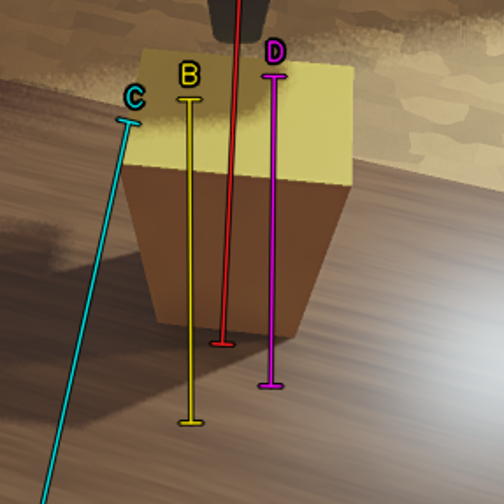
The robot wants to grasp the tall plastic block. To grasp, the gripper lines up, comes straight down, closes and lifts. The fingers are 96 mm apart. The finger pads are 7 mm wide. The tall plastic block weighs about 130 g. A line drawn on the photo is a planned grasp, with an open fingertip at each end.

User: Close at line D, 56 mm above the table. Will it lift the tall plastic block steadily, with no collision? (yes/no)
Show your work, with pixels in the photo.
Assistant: Open fingertips: (270, 386) and (274, 76)
Way in: clear.
The fingers overlap it by 41 mm from their tips.
Width at the pads: 31 mm
Once gripped, the pads press on it head-on.
Weight: about 130 g
Center of mass: (234, 222), 10 mm horizontally from the middle of where it's gripped
The pads can hold that.
Answer: yes
